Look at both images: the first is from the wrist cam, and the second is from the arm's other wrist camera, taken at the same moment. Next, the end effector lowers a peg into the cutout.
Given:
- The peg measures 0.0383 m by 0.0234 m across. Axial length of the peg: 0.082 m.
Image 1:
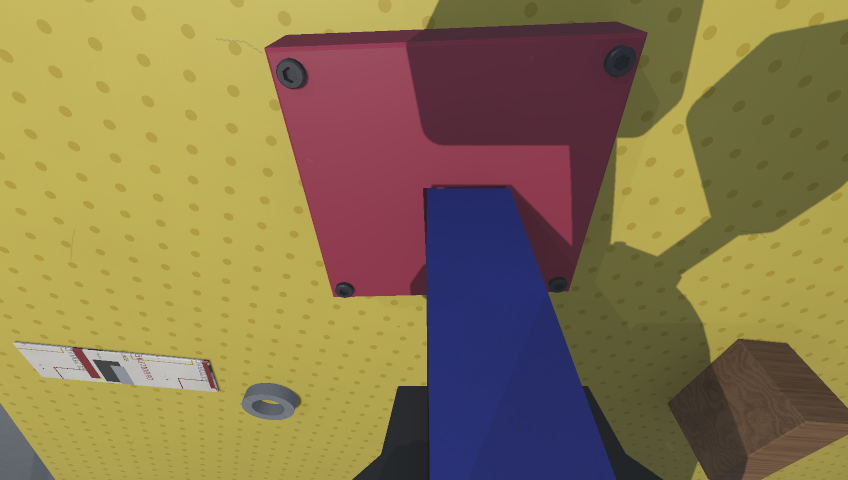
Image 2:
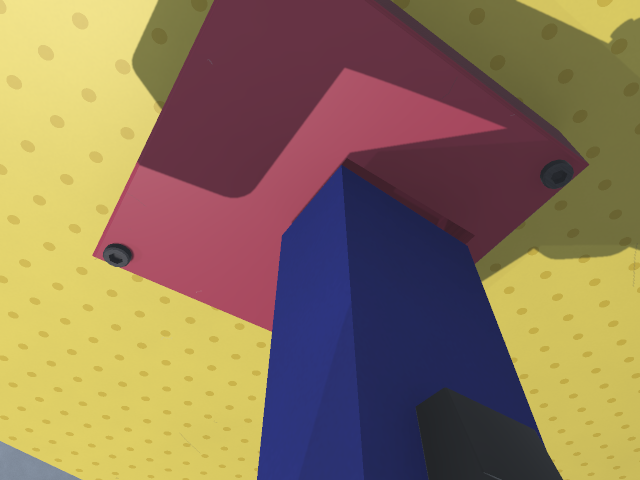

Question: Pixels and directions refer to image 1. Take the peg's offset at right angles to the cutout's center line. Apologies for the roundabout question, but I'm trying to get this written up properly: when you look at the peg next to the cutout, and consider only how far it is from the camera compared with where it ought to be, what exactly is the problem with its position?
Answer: It's too close to the camera
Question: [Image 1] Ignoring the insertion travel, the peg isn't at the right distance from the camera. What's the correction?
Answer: Move it farther from the camera.
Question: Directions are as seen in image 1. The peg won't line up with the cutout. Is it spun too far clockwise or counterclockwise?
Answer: It's spun 2° too far clockwise.
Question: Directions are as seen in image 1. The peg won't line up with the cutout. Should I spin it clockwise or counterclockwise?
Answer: Spin it 2° counterclockwise.
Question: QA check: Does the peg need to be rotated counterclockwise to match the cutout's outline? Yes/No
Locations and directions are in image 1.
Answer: Yes
